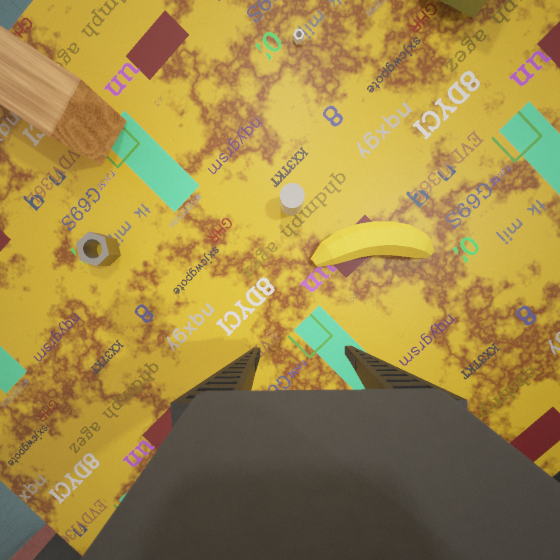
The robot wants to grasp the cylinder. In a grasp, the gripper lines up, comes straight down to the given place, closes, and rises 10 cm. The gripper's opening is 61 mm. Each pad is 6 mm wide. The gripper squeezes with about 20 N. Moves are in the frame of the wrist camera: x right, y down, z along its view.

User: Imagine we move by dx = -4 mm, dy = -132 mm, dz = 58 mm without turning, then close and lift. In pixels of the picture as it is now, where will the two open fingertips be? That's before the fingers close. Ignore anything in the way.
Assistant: (262, 200) and (323, 197)

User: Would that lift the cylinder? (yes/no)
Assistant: yes

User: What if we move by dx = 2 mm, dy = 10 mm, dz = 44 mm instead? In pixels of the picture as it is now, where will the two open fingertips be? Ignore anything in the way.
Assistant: (266, 346) and (332, 345)

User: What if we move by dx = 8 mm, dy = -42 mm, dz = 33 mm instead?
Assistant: (273, 291) and (342, 289)
